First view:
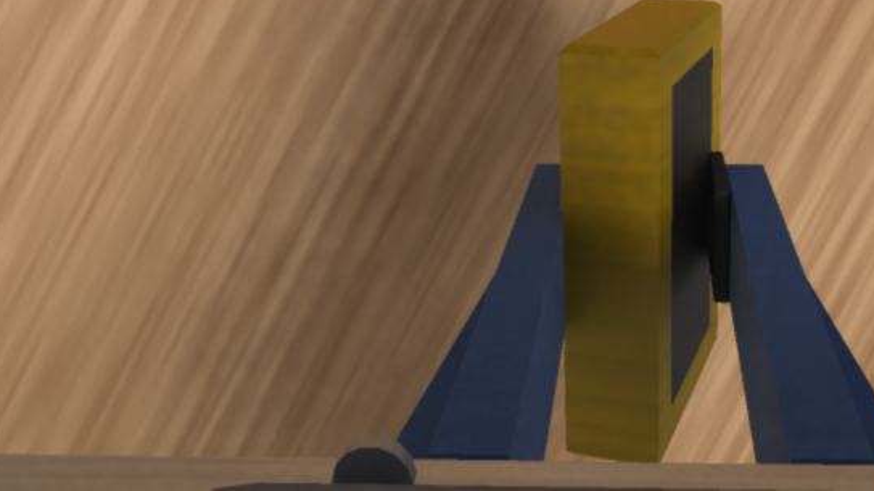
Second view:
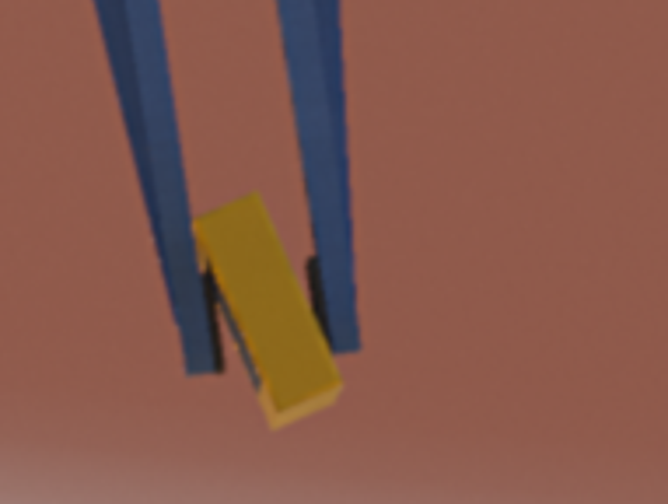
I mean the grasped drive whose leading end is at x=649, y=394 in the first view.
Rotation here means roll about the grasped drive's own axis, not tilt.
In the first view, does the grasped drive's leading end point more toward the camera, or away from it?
away
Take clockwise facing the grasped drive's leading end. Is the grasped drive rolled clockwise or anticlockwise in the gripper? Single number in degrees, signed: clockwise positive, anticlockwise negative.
-15
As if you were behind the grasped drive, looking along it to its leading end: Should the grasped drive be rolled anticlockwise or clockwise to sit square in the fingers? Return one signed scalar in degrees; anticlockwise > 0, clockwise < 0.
15
